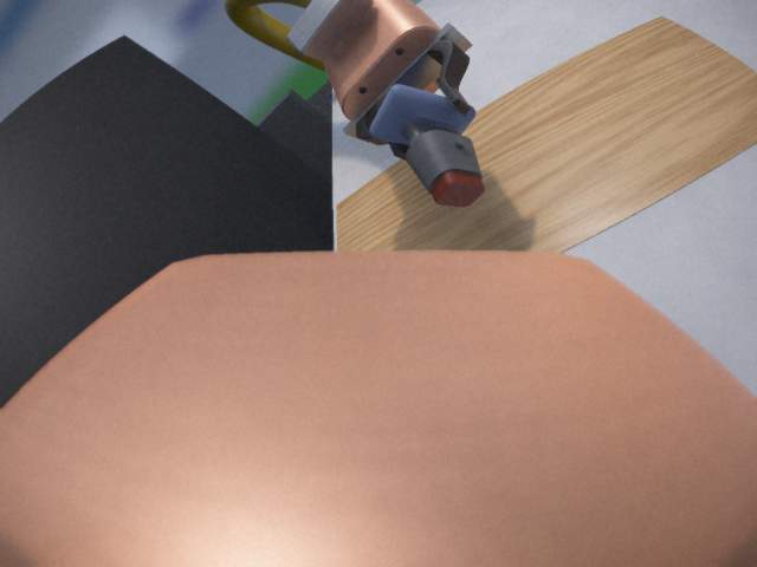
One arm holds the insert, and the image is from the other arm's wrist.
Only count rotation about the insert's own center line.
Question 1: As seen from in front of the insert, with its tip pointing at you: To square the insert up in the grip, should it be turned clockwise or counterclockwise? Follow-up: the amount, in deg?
clockwise, 17.8°
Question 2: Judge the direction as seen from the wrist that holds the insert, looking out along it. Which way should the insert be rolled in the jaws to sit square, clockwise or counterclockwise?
counterclockwise
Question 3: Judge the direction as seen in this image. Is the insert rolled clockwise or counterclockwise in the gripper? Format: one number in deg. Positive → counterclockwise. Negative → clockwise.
17.8
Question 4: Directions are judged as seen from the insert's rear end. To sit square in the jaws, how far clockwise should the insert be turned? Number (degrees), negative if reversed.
-17.8
